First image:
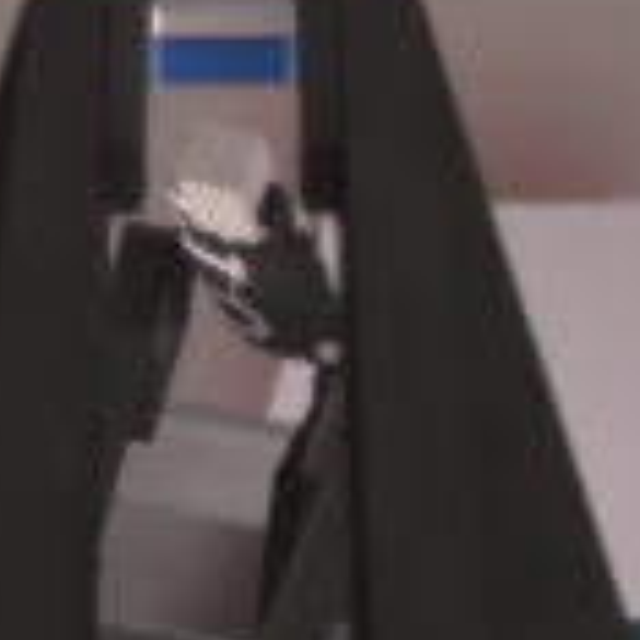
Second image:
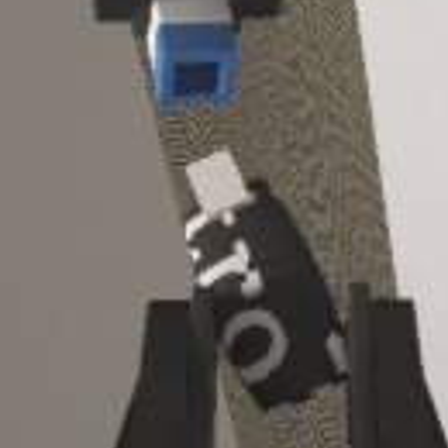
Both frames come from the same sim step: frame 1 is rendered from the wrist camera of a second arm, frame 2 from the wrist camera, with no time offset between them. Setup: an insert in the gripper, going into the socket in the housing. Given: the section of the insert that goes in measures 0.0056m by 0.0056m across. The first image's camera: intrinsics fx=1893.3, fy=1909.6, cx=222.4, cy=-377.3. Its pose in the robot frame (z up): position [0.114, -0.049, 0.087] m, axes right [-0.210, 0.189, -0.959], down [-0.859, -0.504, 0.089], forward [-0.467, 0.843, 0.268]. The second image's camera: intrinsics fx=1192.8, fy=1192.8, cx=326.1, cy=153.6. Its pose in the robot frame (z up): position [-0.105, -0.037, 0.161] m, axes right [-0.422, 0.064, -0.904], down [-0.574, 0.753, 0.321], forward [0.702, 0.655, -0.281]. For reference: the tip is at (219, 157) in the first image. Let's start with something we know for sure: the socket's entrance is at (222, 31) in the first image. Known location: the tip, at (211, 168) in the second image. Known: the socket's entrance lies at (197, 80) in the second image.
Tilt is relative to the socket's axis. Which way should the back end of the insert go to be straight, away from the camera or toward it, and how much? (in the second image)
Toward the camera, 3 degrees.
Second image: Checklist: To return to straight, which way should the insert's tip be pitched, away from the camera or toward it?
The tip should be pitched 3° away from the camera.
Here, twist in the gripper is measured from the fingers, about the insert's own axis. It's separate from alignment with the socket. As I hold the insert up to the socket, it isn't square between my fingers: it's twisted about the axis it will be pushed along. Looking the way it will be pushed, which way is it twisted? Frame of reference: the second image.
Counterclockwise
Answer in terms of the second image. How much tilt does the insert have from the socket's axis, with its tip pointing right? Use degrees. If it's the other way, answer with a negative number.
-11
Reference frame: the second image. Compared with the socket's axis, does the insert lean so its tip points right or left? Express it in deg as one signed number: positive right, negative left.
-11
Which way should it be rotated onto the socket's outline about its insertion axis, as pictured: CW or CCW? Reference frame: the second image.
CW
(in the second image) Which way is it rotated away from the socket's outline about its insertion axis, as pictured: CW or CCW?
CCW
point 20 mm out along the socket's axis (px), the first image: (222, 172)
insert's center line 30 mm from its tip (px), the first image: (285, 327)
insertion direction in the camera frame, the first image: [0.00, -0.73, -0.68]
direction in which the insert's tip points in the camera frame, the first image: [-0.20, -0.71, -0.67]
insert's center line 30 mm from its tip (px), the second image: (301, 375)
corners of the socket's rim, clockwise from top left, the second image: (175, 64), (223, 63), (219, 95), (172, 97)
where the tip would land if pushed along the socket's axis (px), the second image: (196, 74)
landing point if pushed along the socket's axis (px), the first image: (218, 44)
